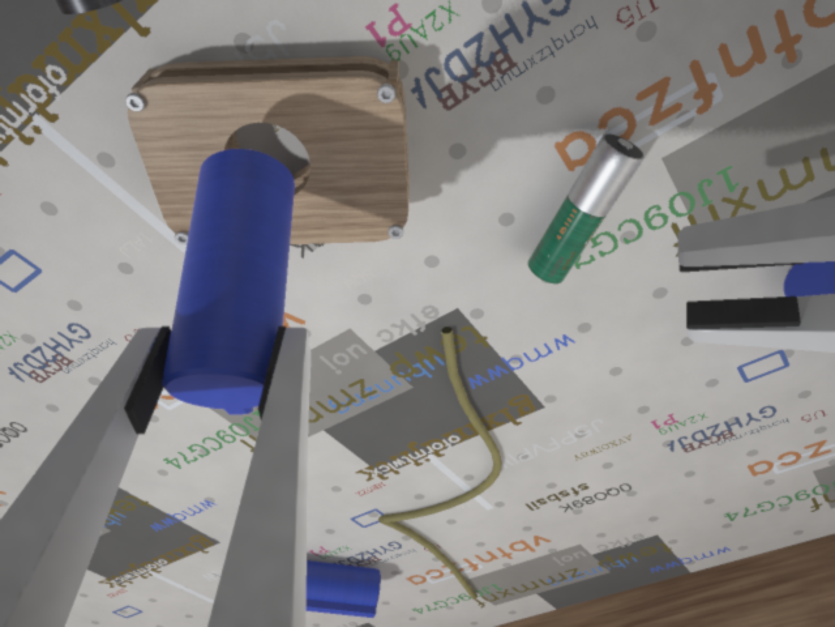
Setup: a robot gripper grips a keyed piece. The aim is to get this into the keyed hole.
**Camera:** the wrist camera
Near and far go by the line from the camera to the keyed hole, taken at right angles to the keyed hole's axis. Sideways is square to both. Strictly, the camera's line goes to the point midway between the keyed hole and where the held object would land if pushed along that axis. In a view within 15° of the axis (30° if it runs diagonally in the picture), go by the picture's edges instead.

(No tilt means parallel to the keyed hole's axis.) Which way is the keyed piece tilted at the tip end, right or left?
Left

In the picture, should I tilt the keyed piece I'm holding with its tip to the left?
No

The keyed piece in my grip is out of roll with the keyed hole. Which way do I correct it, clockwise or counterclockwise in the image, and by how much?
Counterclockwise, by 2.0°.

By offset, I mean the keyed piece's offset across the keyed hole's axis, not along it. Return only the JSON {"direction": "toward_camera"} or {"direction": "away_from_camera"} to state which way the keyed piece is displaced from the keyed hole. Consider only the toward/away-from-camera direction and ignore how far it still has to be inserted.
{"direction": "toward_camera"}

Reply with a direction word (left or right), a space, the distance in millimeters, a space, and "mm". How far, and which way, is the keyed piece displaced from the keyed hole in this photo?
left 4 mm

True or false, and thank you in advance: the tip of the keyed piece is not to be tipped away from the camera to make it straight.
False

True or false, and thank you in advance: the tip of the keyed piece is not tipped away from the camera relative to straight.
True
